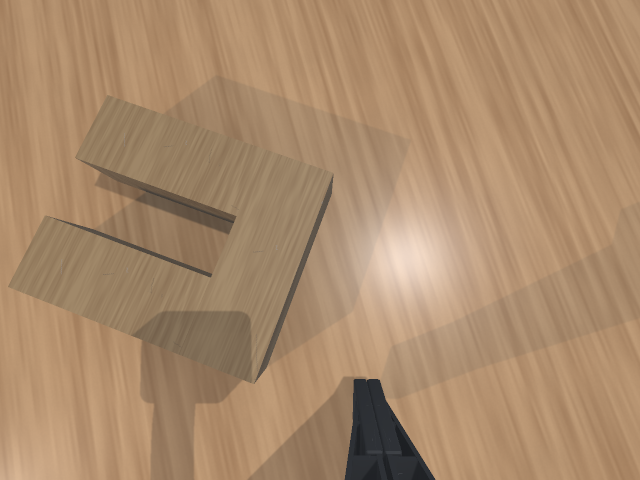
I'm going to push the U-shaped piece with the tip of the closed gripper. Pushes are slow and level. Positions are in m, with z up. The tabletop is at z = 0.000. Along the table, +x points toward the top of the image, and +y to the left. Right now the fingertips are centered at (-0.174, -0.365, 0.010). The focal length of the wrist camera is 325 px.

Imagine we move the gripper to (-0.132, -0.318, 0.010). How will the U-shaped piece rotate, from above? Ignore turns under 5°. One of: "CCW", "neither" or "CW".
neither

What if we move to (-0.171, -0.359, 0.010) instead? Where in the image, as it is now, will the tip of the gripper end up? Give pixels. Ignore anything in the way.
(350, 391)
